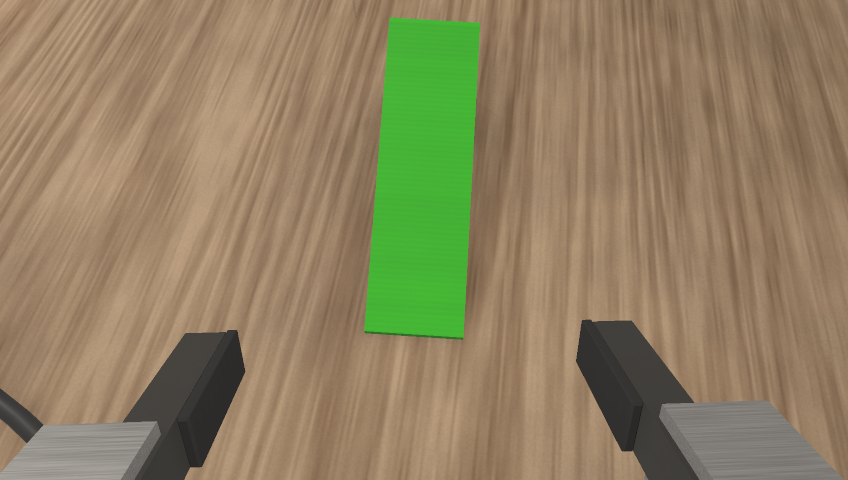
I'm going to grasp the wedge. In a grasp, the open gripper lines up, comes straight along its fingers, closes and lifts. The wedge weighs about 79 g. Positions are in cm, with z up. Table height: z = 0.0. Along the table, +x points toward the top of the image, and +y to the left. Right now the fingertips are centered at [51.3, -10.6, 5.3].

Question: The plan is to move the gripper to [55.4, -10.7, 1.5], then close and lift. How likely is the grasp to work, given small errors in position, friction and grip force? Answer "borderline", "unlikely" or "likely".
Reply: borderline
